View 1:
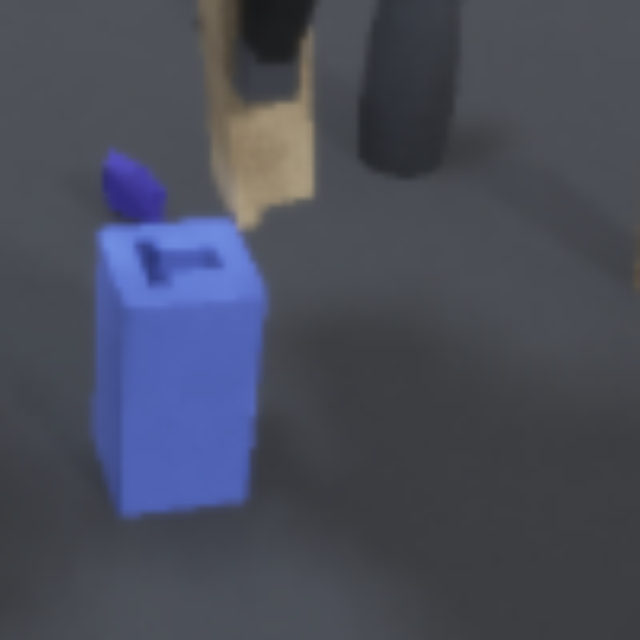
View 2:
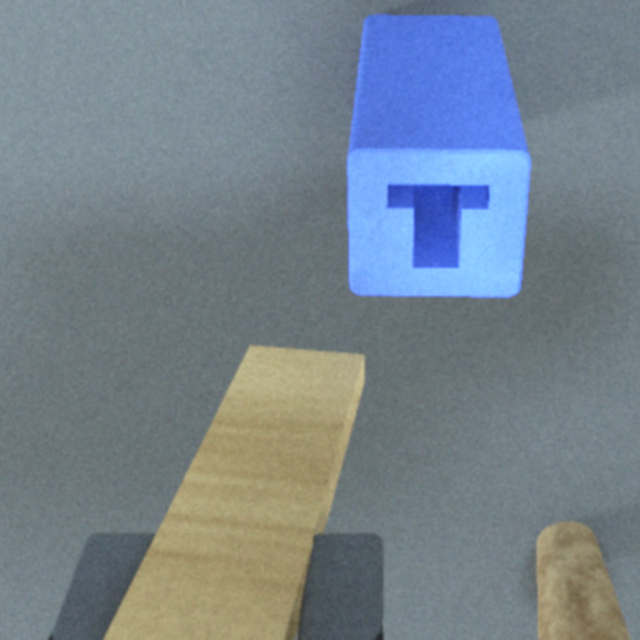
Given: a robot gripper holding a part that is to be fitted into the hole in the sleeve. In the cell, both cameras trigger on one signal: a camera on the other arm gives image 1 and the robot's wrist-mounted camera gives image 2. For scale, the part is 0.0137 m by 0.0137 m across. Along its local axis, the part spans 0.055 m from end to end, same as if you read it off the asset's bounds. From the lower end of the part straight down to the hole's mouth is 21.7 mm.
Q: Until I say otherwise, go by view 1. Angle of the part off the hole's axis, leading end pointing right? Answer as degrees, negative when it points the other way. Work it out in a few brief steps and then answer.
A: Leading end at (266,195)
10 mm back along its center line: (263,146)
If it were straight, that would be at (271,140)
The difference has a component of 7.7 px left
At about 6.5 px/mm, that's 7.7 / 6.5 = 1.2 mm
Its rear end leans asin(1.2 / 10) = 7° that way, so its leading end points right
=> 7
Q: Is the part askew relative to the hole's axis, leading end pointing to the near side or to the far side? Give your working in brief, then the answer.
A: Leading end at (266,195)
10 mm back along its center line: (263,146)
If it were straight, that would be at (271,140)
The difference has a component of 5.2 px to the near side
At about 3.13 px/mm, that's 5.2 / 3.13 = 1.7 mm
Its rear end leans asin(1.7 / 10) = 10° that way, so its leading end points to the far side
=> far side
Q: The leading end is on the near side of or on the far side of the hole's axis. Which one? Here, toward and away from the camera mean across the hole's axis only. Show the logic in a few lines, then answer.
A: View 1: leading end at (266,195), hole at (180,260)
View 2: leading end at (309,397), hole at (437,227)
Let g be the gap along the axis, d the offset away from view 1's camera, and s the offset to the right in view 1
s ≈ 13.3 mm
In view 1 it looks 11.0 mm out along the axis: 0.83 g + 0.55 d - 0.02 s = 11.0
In view 2 it looks -16.4 mm across the axis (right is positive): 0.93 d - 0.36 s = -16.4
Solving: g = 21.8 mm, d = -12.5 mm
=> near side
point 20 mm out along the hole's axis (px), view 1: (186,159)
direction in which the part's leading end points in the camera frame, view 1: [0.05, 0.84, 0.54]
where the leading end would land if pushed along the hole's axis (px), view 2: (324,278)
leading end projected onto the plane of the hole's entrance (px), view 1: (256,307)
